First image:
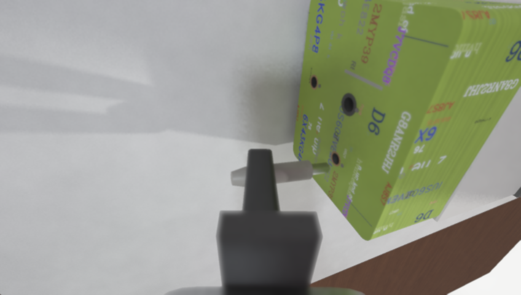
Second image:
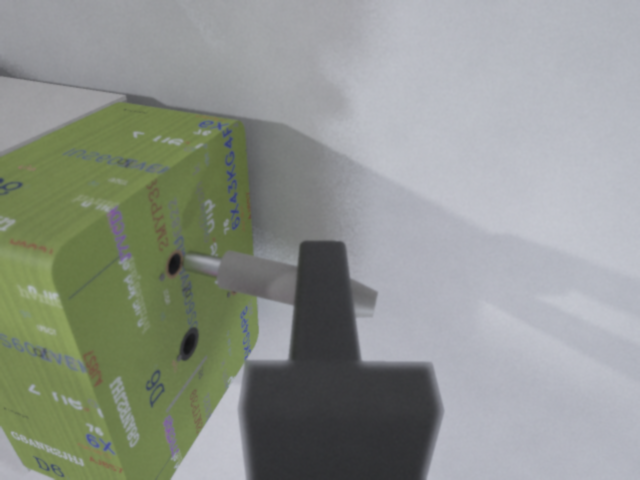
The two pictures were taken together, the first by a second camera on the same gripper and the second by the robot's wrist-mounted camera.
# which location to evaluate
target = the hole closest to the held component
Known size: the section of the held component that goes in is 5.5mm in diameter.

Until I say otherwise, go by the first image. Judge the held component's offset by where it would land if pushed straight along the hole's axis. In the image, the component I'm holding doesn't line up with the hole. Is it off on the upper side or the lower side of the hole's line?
lower

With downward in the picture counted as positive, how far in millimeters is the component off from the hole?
+3.4 mm

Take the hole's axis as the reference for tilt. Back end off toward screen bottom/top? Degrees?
Toward screen top, 6°

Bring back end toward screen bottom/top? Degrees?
Toward screen bottom, 6°

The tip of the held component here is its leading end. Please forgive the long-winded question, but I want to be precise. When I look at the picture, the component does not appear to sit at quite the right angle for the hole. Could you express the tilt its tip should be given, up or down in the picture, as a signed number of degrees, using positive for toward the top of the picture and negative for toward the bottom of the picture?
+6°

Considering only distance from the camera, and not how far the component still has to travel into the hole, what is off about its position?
It is too far from the camera

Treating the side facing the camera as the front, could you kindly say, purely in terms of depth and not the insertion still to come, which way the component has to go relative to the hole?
Toward the front
